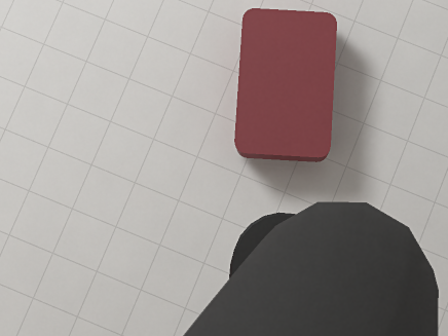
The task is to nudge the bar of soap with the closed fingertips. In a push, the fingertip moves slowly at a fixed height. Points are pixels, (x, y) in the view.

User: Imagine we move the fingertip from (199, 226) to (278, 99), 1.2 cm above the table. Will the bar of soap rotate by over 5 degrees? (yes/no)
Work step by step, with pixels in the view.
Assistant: In the view, it goes mostly up.
The center of mass is at (286, 86).
The push's line passes through the center of mass.
Pushing up, through the center of mass, slides it with almost no turn.
Answer: no
